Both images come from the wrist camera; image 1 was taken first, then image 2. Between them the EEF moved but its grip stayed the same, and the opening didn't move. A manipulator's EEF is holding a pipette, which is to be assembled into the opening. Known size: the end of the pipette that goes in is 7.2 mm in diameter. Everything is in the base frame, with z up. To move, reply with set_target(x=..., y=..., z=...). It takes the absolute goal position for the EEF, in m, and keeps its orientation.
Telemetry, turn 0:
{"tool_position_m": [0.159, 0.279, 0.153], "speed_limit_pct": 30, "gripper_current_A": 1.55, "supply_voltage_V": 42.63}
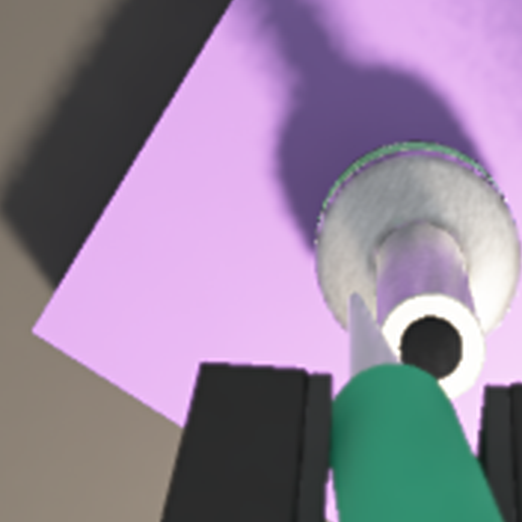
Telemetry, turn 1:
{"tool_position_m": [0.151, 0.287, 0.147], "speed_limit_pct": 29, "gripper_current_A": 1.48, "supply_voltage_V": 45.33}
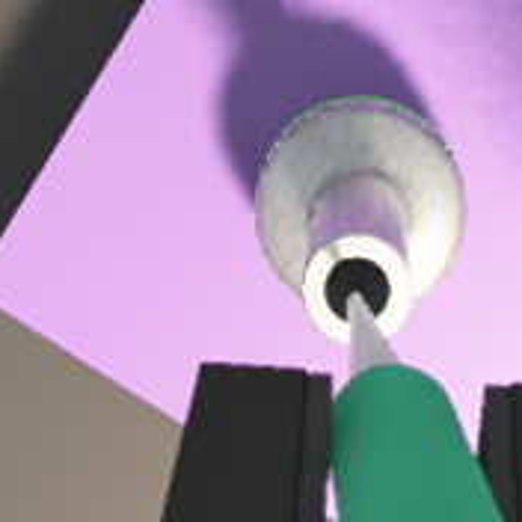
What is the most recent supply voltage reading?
45.33 V
